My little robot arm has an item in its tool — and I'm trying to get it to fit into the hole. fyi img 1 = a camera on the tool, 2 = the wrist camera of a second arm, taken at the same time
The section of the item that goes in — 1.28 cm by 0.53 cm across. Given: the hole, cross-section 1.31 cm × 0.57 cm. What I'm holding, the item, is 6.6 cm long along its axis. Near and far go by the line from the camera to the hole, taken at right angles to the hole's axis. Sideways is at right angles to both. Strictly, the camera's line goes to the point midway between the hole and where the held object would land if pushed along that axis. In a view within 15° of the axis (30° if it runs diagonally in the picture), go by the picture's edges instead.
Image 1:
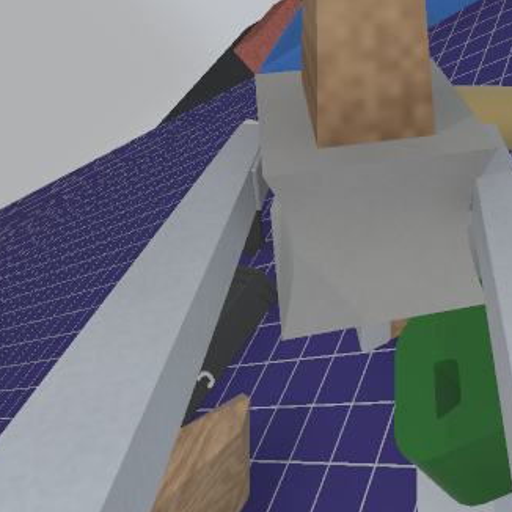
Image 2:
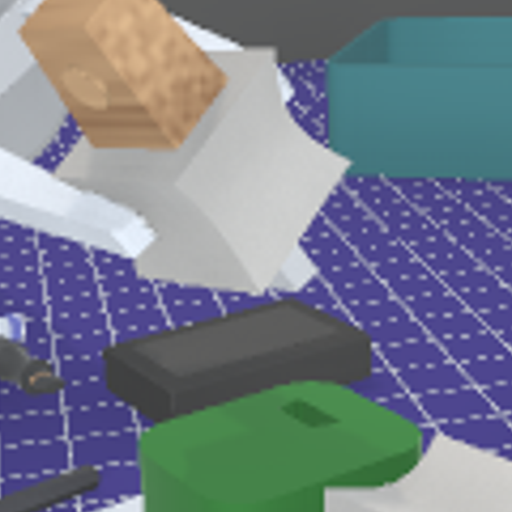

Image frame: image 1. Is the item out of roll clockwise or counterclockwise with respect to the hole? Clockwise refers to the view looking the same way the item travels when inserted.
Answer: counterclockwise

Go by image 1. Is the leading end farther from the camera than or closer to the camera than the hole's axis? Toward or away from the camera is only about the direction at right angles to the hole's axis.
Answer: closer

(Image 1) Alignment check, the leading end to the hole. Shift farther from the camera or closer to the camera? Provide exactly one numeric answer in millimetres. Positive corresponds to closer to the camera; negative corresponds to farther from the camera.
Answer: -3.8

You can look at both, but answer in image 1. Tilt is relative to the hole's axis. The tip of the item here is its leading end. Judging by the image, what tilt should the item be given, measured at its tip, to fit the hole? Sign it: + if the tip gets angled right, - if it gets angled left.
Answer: 29.7°

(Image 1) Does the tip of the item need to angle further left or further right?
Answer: Further right
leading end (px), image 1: [370, 323]
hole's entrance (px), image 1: [447, 384]
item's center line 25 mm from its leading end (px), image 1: [366, 203]
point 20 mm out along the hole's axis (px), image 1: [387, 323]
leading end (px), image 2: [286, 278]
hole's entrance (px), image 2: [307, 413]
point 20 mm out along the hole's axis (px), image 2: [303, 312]
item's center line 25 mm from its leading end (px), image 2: [213, 184]
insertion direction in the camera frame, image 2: [0.06, 0.95, 0.32]
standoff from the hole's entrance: 25.3 mm
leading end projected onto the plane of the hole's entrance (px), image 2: [292, 406]
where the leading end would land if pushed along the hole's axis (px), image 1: [450, 403]

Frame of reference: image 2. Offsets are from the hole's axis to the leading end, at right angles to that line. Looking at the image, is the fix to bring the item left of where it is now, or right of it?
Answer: The fix is to bring it right.

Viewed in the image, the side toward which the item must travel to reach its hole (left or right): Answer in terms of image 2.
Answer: Right

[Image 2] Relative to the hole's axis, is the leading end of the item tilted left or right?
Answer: right

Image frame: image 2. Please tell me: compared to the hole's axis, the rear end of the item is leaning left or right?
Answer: left
